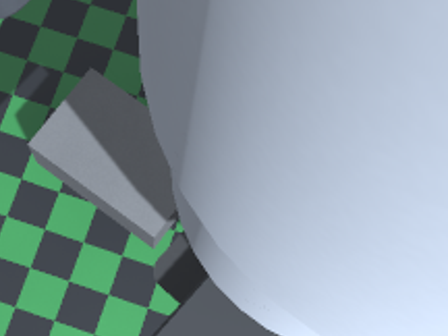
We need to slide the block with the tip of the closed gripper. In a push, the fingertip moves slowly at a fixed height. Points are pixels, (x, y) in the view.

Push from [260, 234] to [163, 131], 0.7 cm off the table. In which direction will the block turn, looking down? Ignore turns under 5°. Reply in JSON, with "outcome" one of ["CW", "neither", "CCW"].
{"outcome": "CCW"}
